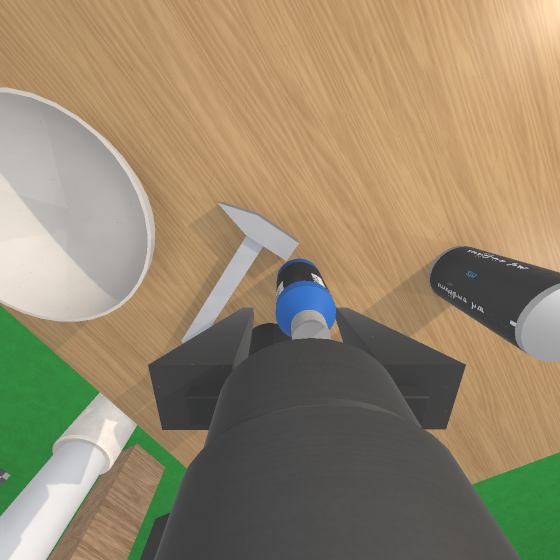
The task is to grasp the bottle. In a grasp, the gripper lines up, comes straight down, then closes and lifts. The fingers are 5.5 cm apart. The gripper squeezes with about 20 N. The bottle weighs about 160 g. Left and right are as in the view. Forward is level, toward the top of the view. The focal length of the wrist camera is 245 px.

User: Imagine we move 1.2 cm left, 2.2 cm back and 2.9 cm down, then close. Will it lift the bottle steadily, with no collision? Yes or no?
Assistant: No
